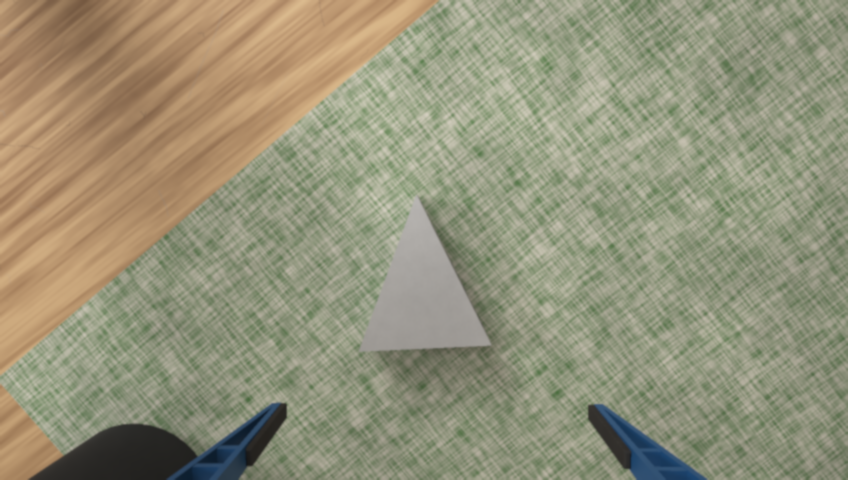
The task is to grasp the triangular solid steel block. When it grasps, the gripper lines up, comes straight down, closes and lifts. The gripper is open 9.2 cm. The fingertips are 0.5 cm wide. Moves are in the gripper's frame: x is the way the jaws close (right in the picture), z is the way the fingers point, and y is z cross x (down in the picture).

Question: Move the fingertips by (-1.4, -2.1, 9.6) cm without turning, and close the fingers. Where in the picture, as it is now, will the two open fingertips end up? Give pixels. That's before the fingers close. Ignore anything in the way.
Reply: (317, 290) and (499, 290)

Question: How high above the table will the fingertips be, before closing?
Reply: 1.3 cm

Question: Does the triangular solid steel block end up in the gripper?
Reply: Yes
